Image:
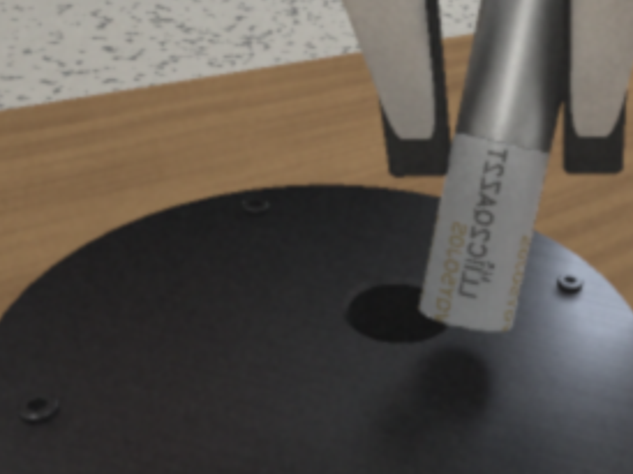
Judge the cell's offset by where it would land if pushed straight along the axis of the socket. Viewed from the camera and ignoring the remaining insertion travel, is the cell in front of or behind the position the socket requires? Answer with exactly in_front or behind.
in_front
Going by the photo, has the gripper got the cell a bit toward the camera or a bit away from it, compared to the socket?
A bit toward the camera, 9.9 mm.
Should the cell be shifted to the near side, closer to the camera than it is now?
No
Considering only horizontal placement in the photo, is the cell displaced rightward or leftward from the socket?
It's displaced rightward.
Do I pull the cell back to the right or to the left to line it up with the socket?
left
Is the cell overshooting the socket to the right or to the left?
right
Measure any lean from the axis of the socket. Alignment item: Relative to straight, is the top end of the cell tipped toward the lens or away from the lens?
The top end is tipped 25° away from the lens.
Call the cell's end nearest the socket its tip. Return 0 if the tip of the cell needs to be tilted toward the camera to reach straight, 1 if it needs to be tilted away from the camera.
1
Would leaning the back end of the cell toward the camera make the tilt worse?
No
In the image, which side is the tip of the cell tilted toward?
Left
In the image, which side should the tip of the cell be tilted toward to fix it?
Right
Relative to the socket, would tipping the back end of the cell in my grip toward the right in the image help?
No
